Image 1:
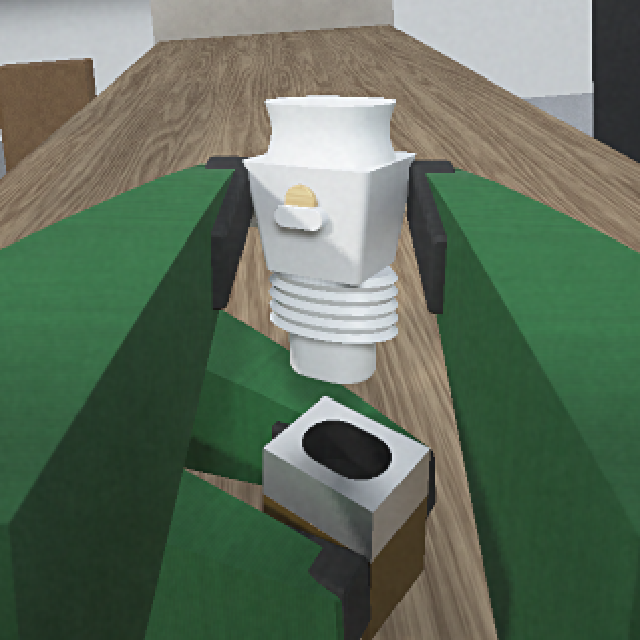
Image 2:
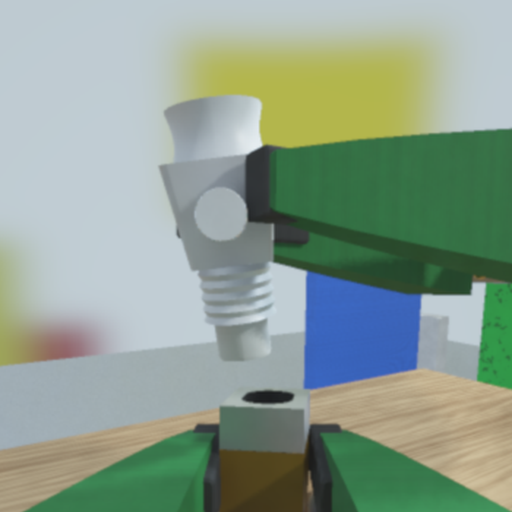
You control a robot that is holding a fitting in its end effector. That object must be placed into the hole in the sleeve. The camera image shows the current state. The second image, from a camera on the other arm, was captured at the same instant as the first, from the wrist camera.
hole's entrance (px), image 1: (346, 448)
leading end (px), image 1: (332, 367)
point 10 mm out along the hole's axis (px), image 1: (347, 394)
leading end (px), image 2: (245, 352)
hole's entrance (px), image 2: (268, 396)
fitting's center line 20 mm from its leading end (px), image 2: (232, 253)
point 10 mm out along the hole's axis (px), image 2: (269, 350)
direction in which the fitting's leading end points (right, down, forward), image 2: [0.12, 0.97, 0.22]
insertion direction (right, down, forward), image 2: [-0.01, 0.99, 0.12]
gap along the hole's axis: 10.1 mm
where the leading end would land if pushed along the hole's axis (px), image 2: (245, 401)
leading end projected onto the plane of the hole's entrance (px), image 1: (331, 419)
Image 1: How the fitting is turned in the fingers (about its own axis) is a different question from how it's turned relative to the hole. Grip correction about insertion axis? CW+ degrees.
-29°
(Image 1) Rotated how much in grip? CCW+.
-29°
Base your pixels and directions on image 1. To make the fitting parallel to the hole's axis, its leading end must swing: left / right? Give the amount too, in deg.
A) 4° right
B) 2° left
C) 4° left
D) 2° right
B
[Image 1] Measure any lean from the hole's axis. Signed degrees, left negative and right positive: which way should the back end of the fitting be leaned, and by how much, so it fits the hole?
+2°
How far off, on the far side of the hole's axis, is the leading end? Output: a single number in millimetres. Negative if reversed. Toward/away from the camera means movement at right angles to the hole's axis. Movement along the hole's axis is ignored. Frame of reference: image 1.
6.8
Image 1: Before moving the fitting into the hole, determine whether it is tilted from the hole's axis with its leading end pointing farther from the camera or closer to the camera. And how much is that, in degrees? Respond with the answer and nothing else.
10° closer
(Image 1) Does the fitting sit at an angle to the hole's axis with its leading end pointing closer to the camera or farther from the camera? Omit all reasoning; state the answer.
closer
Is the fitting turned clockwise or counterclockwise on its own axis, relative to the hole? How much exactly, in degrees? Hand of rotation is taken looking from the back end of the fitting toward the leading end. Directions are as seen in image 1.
8° counterclockwise
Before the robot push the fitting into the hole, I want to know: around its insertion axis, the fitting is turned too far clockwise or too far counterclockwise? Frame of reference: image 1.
Too far counterclockwise
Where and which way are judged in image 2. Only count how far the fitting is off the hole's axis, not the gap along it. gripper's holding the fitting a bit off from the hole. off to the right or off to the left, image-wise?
to the left
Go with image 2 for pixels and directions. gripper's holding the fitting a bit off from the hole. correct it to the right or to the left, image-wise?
to the right
